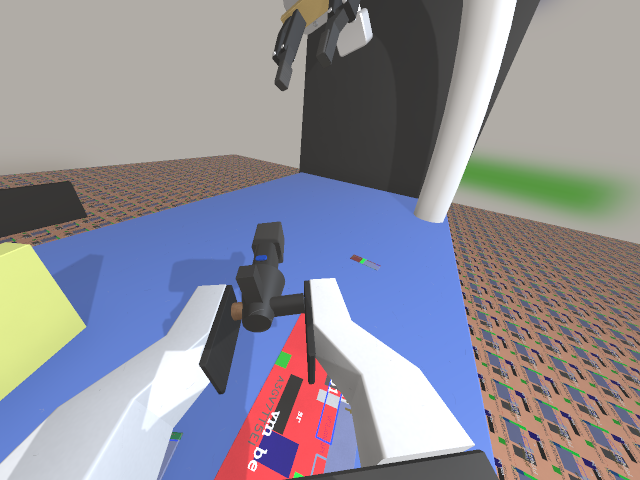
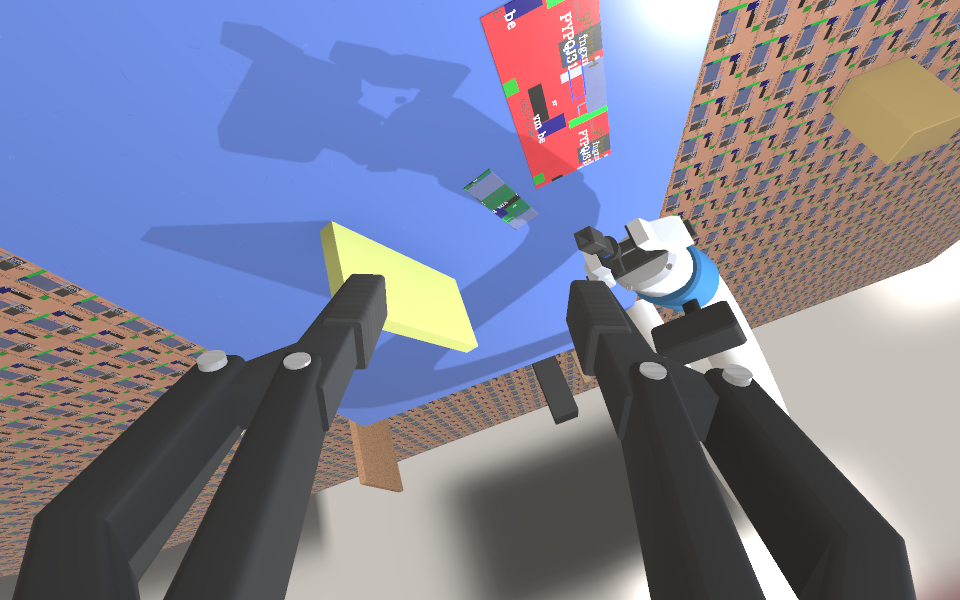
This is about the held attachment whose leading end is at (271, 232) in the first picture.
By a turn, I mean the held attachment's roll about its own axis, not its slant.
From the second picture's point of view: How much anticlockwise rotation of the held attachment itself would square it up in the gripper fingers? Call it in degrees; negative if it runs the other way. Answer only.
5
